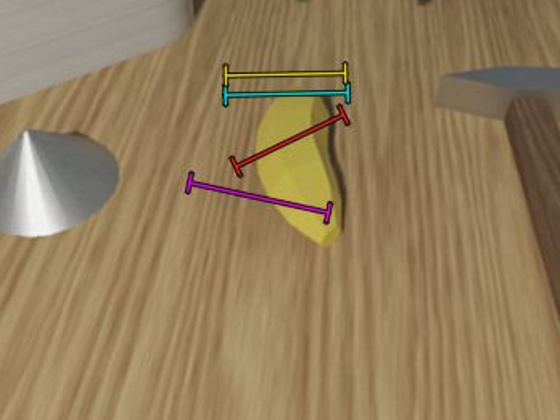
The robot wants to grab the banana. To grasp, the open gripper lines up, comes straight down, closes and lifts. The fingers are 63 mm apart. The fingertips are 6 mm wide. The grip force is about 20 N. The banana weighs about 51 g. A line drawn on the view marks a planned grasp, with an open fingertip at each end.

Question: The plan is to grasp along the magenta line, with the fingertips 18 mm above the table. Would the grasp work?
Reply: No.
